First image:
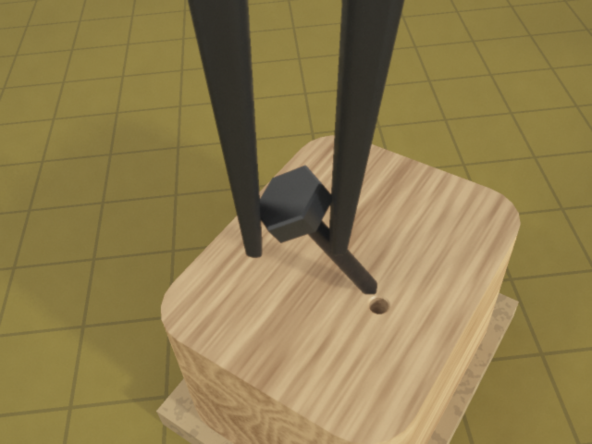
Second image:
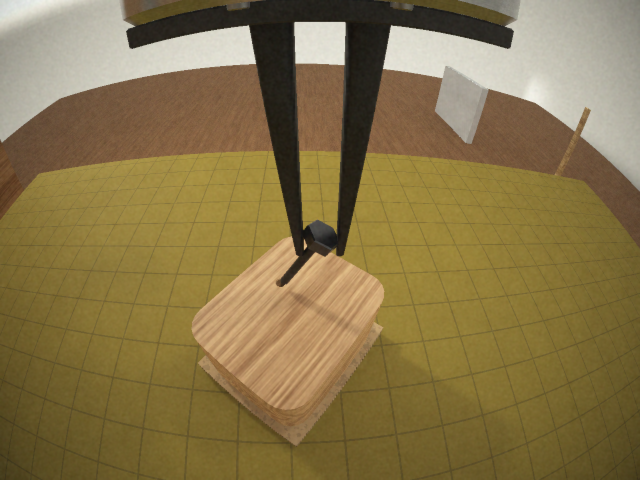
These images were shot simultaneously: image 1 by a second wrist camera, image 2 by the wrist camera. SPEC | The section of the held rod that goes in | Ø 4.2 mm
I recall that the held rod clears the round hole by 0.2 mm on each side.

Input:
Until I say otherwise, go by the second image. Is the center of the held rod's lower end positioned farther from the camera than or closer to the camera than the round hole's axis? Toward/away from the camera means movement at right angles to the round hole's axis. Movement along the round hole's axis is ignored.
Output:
closer

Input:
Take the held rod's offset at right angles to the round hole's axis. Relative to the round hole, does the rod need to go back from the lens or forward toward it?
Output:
Back from the lens, 2 mm.

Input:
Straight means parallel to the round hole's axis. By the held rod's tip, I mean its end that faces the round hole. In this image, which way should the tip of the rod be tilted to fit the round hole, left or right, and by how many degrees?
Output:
Right, 28 degrees

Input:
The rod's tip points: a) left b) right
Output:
a
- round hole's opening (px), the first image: [378, 304]
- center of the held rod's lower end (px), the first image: [374, 291]
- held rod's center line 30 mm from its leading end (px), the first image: [309, 221]
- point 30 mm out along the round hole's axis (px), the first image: [385, 219]
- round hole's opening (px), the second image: [280, 282]
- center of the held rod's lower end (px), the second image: [282, 283]
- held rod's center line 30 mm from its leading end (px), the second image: [313, 247]
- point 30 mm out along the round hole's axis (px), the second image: [277, 240]
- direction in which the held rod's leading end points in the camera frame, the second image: [-0.52, 0.61, 0.60]
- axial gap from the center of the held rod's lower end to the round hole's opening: 2 mm
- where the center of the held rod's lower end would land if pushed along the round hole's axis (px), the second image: [282, 286]
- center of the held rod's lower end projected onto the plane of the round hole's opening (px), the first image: [373, 297]

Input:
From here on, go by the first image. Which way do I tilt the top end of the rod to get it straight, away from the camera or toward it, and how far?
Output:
Away from the camera, 6 degrees

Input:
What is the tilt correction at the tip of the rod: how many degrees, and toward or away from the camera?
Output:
6° toward the camera
